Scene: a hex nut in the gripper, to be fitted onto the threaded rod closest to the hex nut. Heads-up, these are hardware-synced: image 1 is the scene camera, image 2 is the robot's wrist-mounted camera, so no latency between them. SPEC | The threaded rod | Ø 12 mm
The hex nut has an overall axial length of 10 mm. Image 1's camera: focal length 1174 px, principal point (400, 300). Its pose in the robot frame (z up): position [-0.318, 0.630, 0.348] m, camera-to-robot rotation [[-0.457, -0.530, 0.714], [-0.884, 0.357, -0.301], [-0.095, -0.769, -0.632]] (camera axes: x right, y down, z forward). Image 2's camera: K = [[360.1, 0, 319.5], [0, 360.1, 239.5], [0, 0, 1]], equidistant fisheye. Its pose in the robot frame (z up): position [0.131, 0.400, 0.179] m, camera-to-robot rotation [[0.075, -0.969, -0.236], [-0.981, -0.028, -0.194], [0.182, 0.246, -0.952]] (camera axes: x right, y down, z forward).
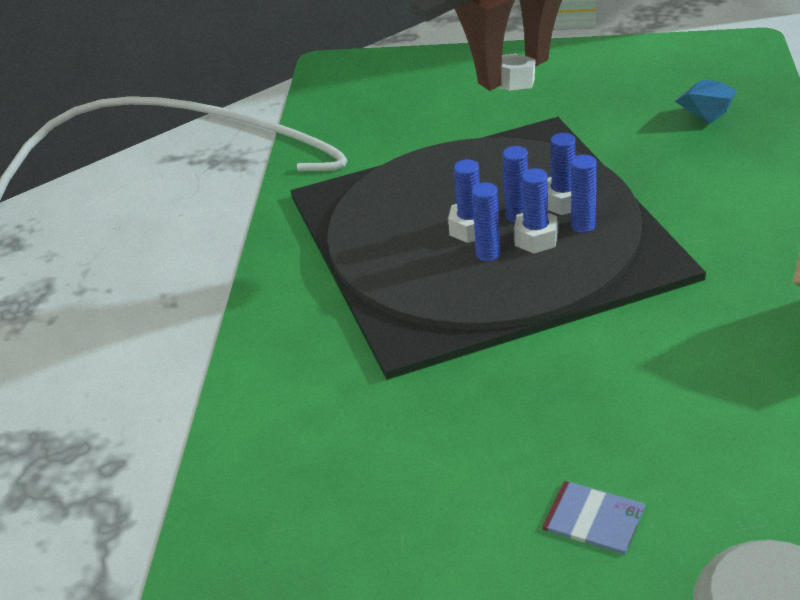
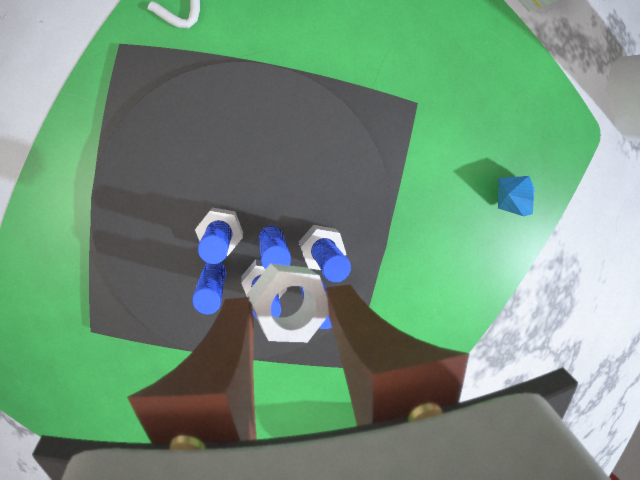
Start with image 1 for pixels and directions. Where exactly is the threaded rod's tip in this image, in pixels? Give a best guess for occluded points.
(515, 152)

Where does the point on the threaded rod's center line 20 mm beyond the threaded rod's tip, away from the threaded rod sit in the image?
(513, 115)

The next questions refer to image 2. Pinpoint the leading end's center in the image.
(283, 297)

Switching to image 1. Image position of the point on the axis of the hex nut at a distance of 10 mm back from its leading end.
(513, 61)

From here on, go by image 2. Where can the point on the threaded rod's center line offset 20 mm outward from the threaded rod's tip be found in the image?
(279, 277)

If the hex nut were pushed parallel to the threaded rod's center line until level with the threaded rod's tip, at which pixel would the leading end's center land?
(275, 259)

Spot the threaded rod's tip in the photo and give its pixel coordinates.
(276, 259)

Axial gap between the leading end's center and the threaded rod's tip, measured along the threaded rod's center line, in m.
0.037 m

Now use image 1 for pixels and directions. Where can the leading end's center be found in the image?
(511, 83)

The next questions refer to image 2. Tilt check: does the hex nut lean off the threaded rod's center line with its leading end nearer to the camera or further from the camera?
further

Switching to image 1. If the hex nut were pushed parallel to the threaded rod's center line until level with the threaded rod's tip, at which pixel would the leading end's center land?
(514, 152)

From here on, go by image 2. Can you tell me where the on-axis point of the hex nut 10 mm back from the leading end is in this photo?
(293, 308)

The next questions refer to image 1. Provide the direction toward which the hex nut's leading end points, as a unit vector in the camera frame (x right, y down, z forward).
[-0.01, 0.87, 0.49]
